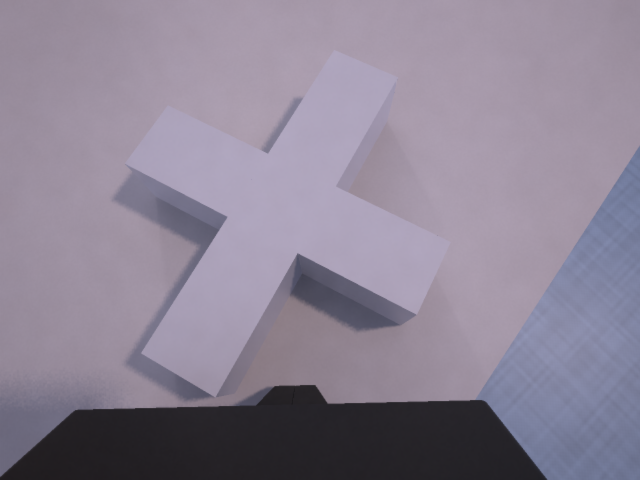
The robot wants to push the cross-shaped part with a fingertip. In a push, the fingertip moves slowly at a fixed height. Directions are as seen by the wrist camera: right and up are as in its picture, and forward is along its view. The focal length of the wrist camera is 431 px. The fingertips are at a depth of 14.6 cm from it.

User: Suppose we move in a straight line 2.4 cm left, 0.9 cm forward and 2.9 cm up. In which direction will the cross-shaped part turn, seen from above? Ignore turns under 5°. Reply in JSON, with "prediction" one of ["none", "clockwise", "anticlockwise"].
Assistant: {"prediction": "clockwise"}
